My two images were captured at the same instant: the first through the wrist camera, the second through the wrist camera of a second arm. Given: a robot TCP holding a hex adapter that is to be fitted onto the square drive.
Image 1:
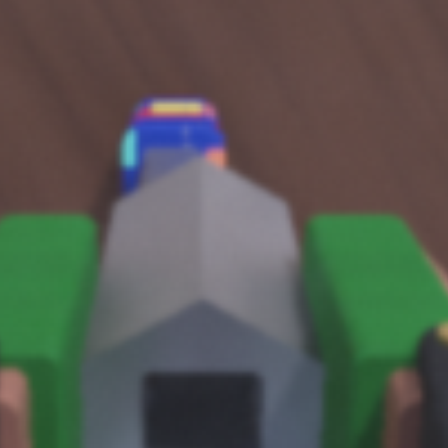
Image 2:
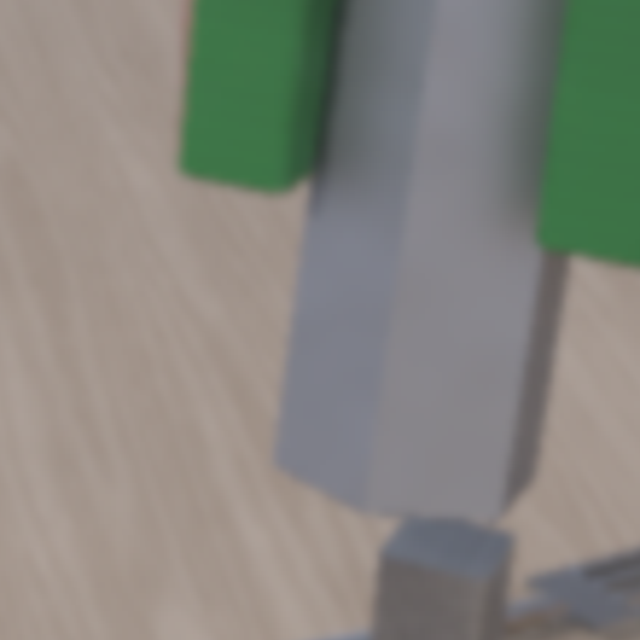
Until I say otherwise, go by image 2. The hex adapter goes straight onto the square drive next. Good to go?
No. Tilt the hex adapter's back end 2.1° left and 5.5° toward the camera, pivoting on its leading end. Shift the hex adapter 4.2 mm right and 1.6 mm away from the camera. Then slide it straight on.
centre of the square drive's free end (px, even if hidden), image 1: [169, 259]
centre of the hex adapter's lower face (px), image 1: [200, 249]
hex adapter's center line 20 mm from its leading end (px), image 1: [201, 309]
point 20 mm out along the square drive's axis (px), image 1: [167, 299]
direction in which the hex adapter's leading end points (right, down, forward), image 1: [0.01, -0.38, 0.92]
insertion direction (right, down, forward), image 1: [0.00, -0.28, 0.96]
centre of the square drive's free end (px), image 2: [448, 543]
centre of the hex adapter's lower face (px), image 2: [404, 475]
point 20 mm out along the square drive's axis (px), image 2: [473, 324]
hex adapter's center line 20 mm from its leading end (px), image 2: [438, 244]
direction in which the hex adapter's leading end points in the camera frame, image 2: [-0.11, 0.95, 0.30]
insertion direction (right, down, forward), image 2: [-0.06, 0.92, 0.38]
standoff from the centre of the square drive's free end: 6.6 mm
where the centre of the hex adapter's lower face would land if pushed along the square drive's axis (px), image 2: [396, 546]
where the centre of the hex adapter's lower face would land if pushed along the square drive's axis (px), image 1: [199, 238]
